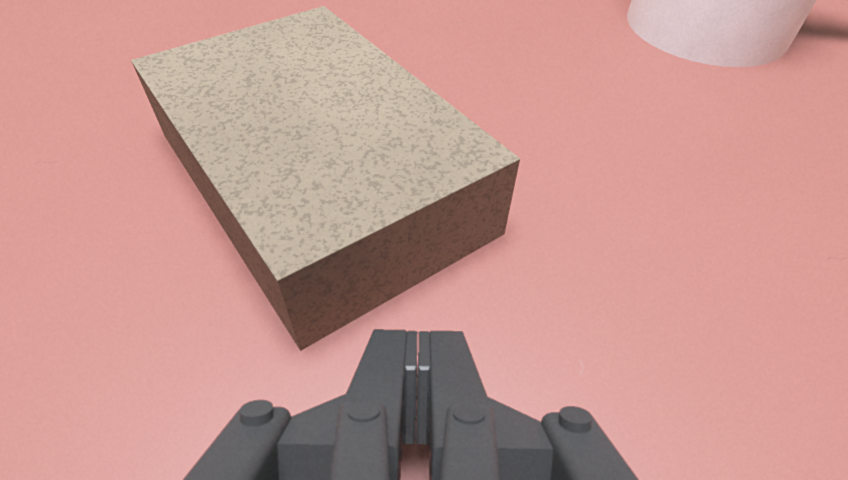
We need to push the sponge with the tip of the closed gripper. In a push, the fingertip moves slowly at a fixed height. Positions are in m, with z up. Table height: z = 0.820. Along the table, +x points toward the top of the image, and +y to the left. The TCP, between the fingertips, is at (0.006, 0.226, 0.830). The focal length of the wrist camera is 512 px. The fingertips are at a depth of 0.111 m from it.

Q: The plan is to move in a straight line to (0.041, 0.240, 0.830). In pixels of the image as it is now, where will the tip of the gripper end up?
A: (364, 241)

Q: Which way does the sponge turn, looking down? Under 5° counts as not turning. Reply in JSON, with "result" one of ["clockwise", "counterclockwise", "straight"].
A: {"result": "straight"}
